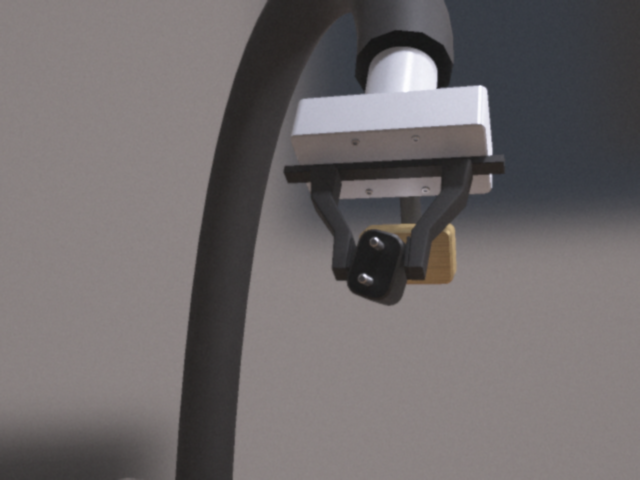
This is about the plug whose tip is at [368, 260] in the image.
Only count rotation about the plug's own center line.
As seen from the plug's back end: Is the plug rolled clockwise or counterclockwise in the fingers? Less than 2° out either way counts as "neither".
counterclockwise
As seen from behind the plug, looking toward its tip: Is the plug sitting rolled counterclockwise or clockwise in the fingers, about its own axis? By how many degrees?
17° counterclockwise
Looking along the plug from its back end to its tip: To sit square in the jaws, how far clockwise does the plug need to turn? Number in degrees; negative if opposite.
17
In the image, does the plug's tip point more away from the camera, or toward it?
toward
